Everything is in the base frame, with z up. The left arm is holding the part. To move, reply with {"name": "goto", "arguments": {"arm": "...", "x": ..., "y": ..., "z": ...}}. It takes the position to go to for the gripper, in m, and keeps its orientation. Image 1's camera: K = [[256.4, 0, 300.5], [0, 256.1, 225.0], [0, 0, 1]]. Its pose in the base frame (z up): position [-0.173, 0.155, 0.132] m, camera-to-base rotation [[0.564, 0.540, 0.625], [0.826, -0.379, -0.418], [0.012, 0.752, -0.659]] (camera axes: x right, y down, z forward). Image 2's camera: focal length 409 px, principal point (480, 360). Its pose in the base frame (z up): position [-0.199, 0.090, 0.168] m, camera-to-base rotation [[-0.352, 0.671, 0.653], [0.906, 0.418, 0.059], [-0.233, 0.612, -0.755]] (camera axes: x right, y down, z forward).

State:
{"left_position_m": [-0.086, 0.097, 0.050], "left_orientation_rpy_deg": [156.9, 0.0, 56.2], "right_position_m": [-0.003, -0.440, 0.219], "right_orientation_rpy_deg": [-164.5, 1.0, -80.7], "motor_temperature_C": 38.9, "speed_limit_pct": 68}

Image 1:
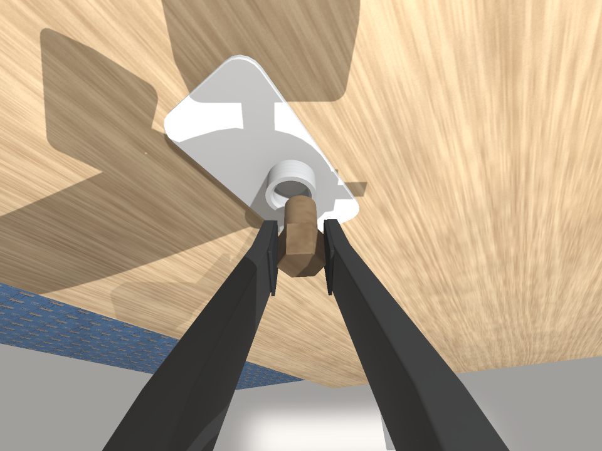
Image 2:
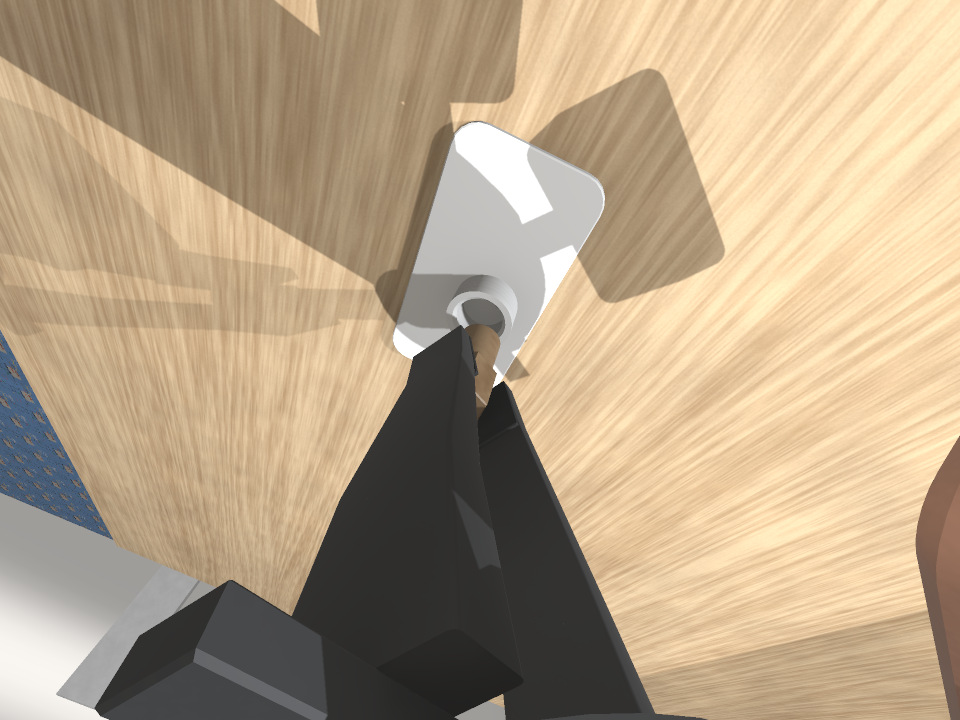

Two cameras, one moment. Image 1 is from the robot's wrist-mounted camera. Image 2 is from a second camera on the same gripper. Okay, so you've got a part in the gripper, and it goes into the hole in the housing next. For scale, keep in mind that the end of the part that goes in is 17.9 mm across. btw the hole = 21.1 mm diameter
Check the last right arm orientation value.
[-164.5, 1.0, -80.7]
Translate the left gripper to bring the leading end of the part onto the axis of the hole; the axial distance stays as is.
{"name": "goto", "arguments": {"arm": "left", "x": -0.089, "y": 0.093, "z": 0.050}}
